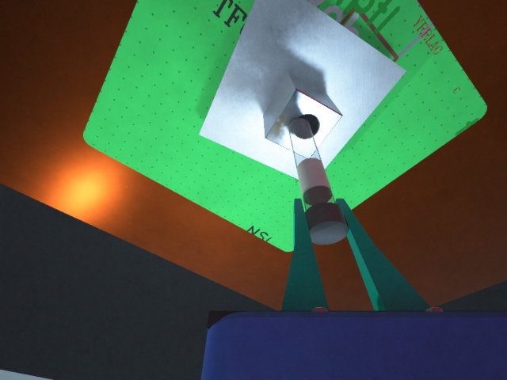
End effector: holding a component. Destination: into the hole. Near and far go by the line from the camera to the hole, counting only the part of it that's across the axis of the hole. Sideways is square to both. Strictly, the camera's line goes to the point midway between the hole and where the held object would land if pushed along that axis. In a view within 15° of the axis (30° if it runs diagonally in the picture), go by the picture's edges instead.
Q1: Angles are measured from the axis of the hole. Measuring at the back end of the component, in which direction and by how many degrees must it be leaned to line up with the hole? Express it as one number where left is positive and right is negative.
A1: -2°

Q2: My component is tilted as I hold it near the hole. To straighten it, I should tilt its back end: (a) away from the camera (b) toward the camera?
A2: b

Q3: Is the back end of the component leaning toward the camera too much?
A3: No

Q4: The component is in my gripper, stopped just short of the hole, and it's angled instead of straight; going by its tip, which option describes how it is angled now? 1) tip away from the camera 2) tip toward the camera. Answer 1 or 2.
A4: 2

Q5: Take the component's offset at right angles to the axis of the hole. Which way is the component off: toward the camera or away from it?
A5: Toward the camera, 2.7 mm.

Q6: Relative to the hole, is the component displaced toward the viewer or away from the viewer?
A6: Toward the viewer

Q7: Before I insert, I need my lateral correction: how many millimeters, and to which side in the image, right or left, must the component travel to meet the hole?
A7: 5.5 mm, right
